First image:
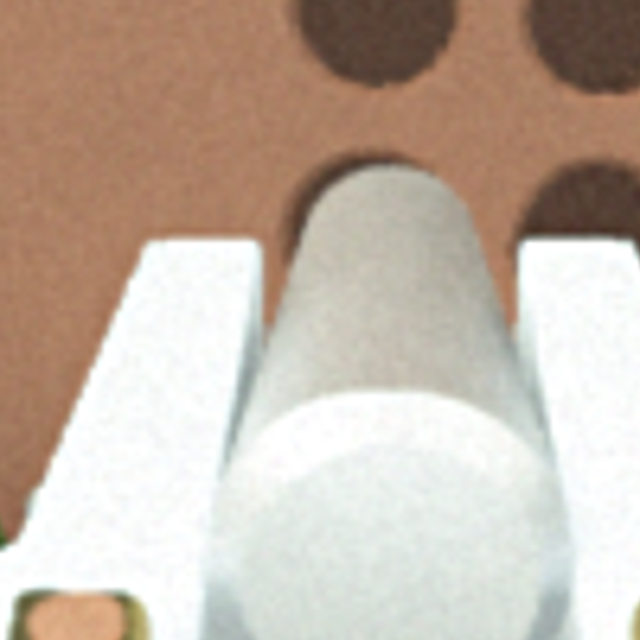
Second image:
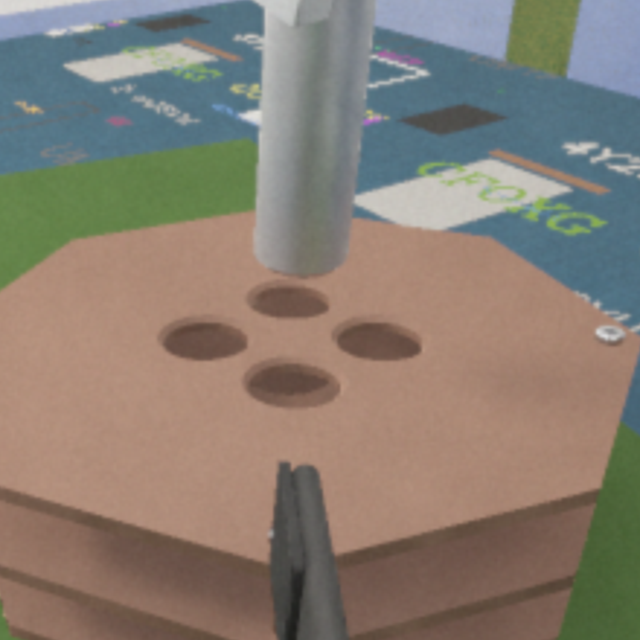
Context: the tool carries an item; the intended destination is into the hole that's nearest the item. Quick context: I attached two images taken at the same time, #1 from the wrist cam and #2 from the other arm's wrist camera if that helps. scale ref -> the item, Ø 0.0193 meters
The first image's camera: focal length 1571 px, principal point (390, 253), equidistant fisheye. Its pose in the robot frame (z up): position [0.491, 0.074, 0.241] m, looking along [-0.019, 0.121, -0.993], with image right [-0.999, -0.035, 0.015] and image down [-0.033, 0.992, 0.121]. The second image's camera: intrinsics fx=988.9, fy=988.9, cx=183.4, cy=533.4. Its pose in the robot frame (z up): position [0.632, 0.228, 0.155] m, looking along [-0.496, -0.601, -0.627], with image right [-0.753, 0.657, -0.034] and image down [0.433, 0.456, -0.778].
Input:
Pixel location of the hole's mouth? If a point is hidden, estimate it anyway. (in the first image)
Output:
(370, 237)
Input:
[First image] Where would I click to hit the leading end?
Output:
(390, 250)
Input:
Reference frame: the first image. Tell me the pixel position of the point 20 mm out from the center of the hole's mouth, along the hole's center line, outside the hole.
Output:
(370, 257)
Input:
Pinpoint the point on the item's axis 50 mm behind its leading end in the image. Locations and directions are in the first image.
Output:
(390, 361)
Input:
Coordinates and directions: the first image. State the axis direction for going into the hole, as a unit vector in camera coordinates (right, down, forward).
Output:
[-0.01, -0.12, 0.99]
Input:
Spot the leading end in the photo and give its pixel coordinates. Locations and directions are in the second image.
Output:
(300, 261)
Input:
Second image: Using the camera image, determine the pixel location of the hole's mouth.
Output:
(294, 381)
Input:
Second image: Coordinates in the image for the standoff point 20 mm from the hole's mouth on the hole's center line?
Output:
(297, 297)
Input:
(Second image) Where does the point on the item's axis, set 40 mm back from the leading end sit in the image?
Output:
(316, 55)
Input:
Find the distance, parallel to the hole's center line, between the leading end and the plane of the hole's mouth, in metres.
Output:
0.0269 m
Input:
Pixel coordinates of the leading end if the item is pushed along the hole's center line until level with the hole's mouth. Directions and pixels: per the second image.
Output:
(295, 375)
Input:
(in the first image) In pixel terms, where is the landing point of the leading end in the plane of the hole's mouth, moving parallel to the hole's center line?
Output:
(387, 225)
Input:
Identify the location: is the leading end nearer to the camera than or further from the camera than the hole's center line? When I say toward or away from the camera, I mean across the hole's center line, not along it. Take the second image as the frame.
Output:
Further
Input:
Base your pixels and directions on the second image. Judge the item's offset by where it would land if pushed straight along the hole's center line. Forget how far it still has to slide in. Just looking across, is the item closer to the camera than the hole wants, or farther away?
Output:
farther away
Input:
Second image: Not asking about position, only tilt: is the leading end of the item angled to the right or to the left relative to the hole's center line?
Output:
Left
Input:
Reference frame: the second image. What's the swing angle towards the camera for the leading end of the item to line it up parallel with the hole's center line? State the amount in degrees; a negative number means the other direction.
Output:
+3
